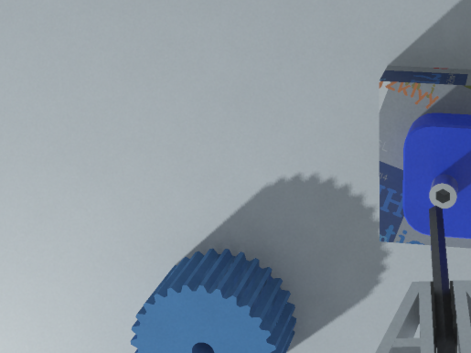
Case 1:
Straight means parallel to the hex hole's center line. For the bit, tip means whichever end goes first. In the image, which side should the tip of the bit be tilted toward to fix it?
Right

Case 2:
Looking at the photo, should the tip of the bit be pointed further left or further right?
It should be pointed further right.

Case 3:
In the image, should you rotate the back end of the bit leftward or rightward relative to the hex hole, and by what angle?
Leftward, 8°

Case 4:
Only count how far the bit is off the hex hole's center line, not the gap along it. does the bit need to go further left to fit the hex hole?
no

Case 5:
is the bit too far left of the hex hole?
yes

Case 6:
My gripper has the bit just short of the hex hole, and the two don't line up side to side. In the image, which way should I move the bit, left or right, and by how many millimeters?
Right, 1.0 mm
